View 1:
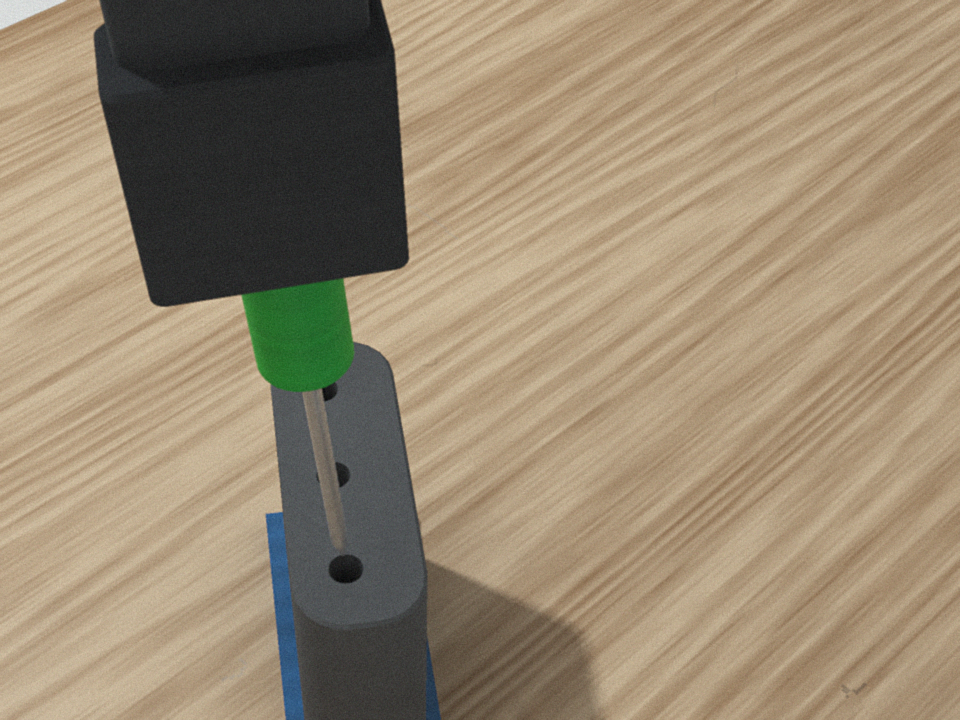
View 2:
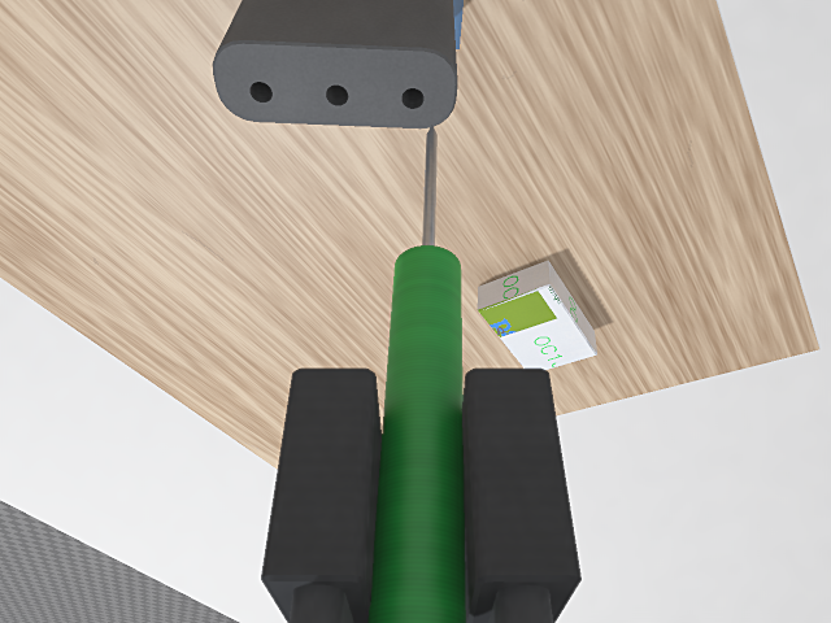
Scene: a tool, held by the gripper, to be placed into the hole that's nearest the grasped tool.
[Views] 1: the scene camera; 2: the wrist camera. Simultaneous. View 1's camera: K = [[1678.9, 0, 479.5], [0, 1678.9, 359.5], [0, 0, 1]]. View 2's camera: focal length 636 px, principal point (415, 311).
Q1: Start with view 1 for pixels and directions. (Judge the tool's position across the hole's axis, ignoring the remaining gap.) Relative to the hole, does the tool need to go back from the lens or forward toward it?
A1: Back from the lens, 4.2 mm.
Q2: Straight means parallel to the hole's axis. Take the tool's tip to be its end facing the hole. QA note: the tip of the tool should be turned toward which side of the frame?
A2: Left
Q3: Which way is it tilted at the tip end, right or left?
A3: right
